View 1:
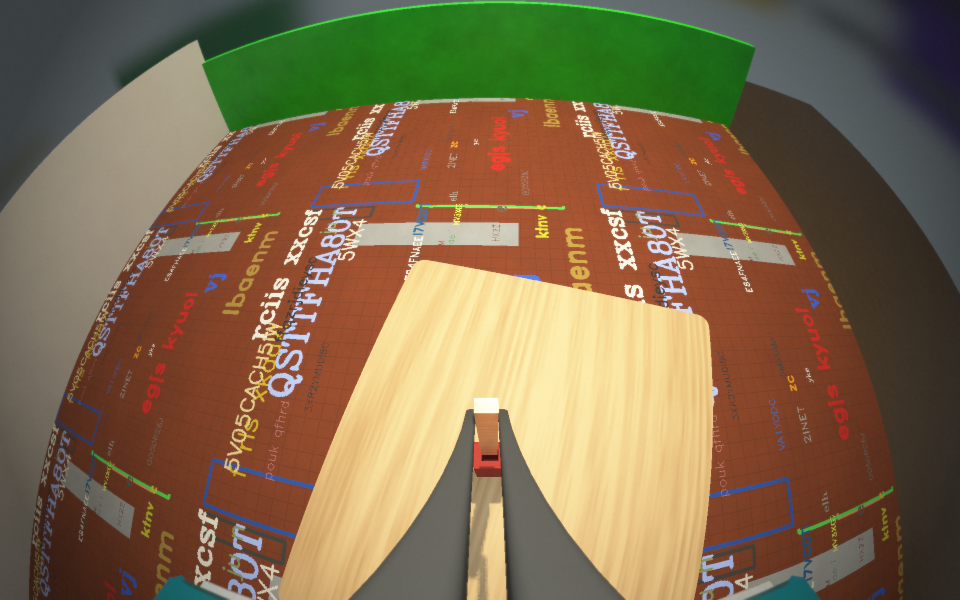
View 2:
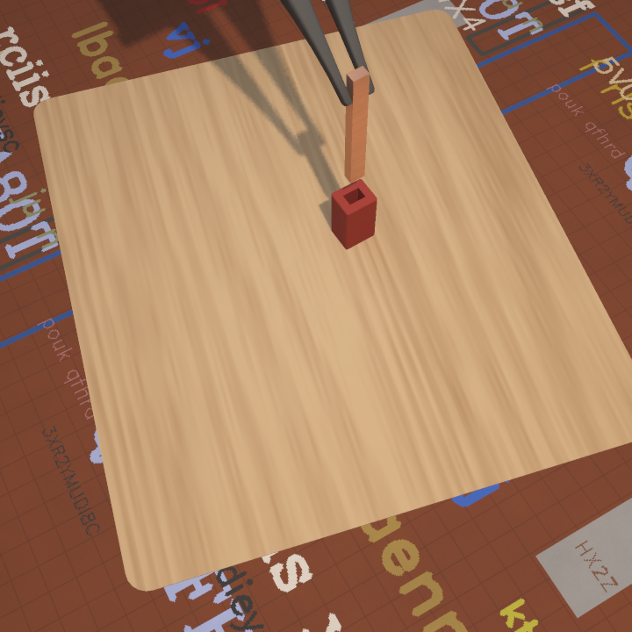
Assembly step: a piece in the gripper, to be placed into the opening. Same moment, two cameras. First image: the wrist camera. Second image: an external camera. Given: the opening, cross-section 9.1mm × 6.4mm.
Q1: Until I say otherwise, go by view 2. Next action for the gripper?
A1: It's lined up and straight, so guide it straight in.

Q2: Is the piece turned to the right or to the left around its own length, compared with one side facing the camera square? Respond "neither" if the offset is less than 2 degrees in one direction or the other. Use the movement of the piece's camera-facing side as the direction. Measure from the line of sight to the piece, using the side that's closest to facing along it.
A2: right
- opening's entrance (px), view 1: [490, 455]
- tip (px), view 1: [489, 449]
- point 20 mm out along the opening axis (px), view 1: [489, 447]
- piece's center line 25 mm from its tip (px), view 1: [488, 437]
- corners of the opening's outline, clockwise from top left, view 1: [481, 449], [498, 449], [498, 460], [481, 460]
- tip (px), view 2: [354, 175]
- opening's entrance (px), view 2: [354, 196]
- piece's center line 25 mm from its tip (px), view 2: [355, 141]
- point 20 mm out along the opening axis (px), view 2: [355, 171]
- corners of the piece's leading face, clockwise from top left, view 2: [344, 175], [358, 168], [364, 175], [350, 183]
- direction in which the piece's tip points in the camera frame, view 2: [0.01, 0.47, 0.88]
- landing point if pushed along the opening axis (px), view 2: [353, 195]
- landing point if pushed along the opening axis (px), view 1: [490, 456]

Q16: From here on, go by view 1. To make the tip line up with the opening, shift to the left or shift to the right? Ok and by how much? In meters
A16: 0.0000 m
